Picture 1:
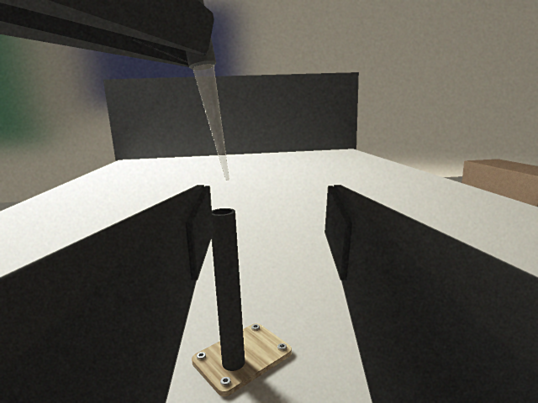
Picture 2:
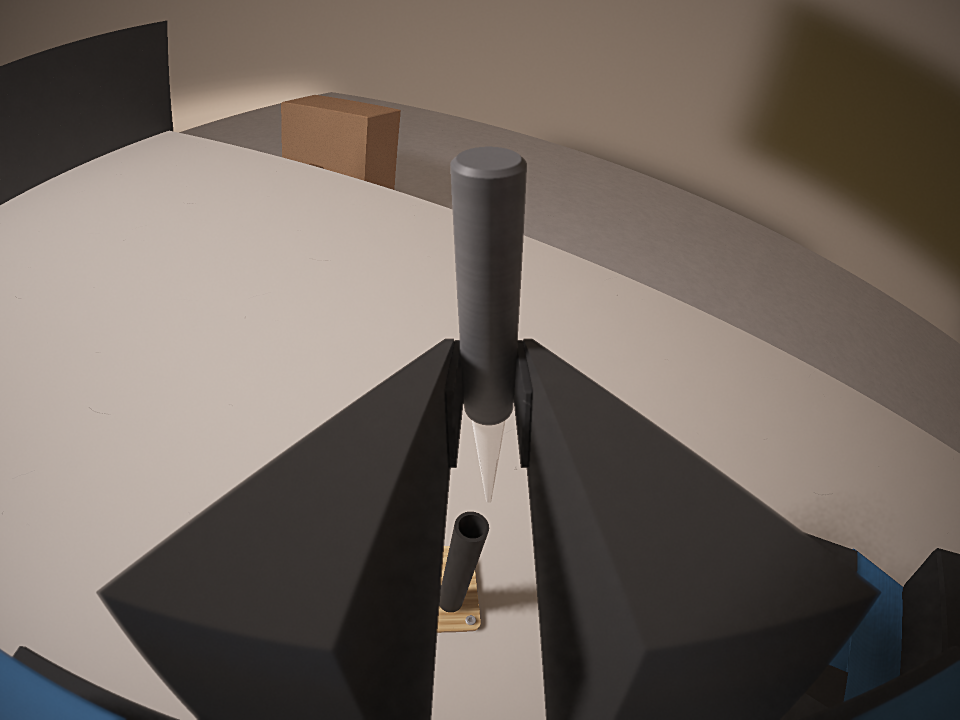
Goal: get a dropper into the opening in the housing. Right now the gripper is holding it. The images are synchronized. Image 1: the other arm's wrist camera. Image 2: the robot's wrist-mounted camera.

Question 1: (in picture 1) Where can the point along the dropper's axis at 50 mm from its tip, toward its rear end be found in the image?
(205, 77)
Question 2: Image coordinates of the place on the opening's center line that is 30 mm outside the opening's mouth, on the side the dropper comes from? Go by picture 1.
(218, 153)
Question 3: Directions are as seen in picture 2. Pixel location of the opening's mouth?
(471, 526)
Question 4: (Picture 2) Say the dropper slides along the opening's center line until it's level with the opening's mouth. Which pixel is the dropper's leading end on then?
(481, 522)
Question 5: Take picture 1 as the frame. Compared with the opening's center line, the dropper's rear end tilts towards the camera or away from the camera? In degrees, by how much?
Away, 6°
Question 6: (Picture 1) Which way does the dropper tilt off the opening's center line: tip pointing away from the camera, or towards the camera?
Towards
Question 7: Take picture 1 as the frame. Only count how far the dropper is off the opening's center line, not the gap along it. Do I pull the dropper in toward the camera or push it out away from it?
Push it out away from the camera, 2.5 mm.
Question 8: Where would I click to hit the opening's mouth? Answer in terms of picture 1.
(222, 211)
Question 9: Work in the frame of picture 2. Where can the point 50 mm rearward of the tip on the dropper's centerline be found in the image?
(488, 417)
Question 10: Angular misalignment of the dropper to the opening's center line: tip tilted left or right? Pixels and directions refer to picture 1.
Right
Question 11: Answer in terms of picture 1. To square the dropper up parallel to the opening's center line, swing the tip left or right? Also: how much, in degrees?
Left, 8°
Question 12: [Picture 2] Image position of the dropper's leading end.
(488, 500)
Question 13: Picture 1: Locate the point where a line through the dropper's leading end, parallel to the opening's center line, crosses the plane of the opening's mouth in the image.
(229, 212)
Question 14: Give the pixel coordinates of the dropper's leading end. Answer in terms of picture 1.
(227, 180)
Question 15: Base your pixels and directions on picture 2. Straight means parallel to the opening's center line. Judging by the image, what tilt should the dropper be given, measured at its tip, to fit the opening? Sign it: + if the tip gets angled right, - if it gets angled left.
-8°
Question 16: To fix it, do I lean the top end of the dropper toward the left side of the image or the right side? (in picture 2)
Right side
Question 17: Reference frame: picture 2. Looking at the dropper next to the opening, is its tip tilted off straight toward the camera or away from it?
Its tip is tilted off away from the camera.
